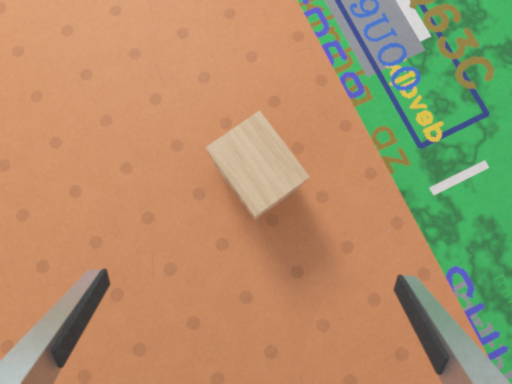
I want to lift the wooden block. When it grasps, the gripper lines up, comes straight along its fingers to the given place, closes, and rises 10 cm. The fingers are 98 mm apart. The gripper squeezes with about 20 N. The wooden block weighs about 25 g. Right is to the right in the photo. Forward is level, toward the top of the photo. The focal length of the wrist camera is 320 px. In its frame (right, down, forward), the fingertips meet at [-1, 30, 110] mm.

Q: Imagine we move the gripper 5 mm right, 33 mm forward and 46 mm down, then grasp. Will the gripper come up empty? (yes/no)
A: yes
